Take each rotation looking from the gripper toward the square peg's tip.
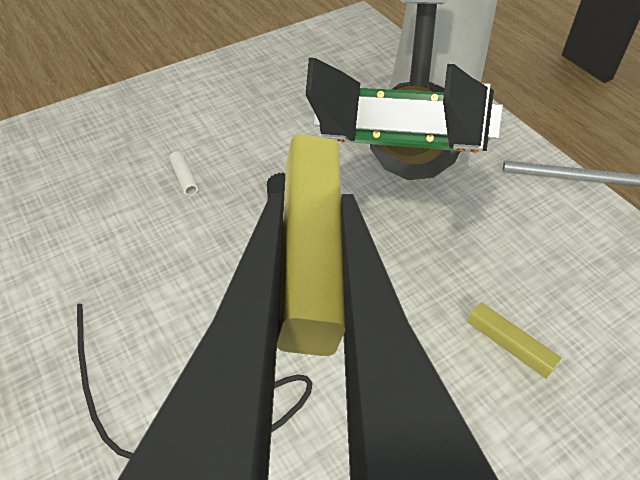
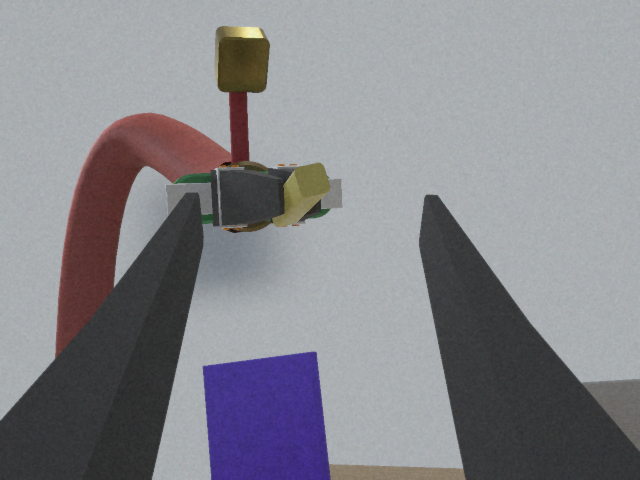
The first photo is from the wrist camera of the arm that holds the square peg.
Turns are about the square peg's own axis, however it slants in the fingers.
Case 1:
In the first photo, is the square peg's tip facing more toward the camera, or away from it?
away

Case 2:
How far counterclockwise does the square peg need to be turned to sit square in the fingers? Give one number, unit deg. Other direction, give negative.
10.9

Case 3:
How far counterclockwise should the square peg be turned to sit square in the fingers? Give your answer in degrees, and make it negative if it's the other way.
10.9

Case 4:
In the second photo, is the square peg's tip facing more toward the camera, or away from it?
toward
